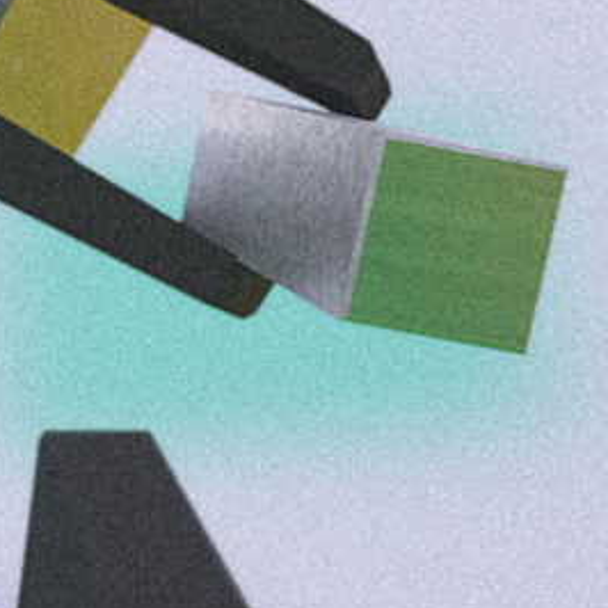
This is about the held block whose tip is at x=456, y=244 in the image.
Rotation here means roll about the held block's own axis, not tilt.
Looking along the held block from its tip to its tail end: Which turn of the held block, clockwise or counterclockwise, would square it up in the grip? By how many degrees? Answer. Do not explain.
clockwise, 20°
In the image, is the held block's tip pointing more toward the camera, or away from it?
toward
